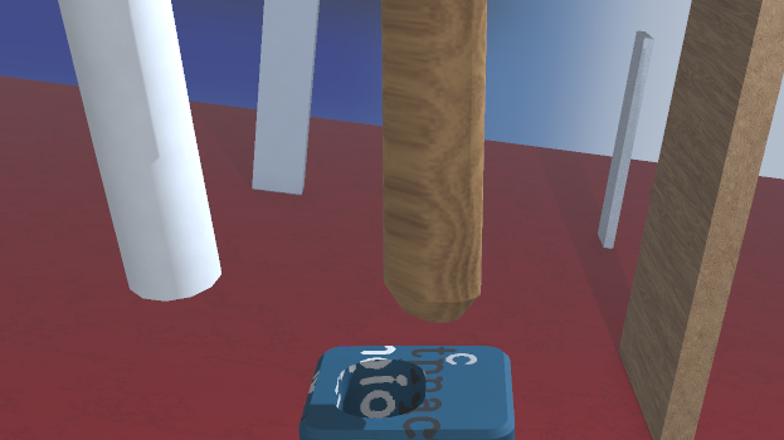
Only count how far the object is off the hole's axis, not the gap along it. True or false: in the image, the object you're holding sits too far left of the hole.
False
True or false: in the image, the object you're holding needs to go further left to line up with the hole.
True
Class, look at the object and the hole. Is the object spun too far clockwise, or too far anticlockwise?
anticlockwise
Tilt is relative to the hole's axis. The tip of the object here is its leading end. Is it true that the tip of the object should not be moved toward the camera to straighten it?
Yes
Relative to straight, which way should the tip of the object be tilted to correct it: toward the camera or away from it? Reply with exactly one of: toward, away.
away
